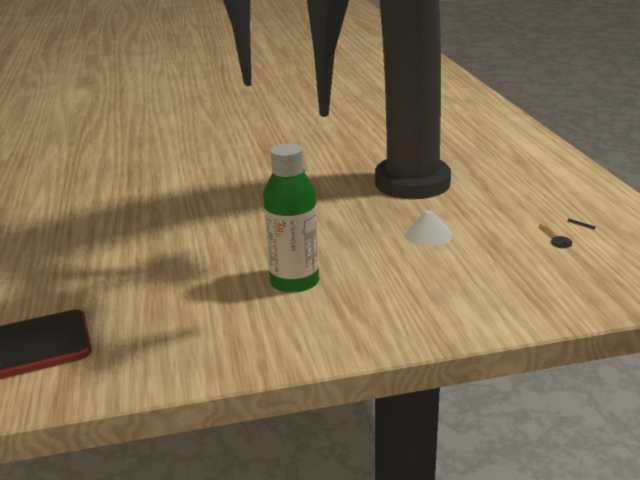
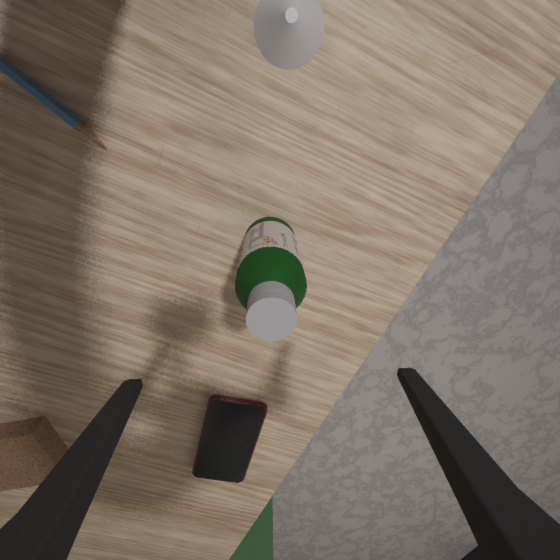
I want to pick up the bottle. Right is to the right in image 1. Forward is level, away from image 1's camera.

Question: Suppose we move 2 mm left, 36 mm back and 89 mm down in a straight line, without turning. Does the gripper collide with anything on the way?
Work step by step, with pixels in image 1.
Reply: Path of the gripper's tip: [283, 99] to [285, 213]
Height above the table: 177 mm to 88 mm
Nothing is in the way.
Answer: No
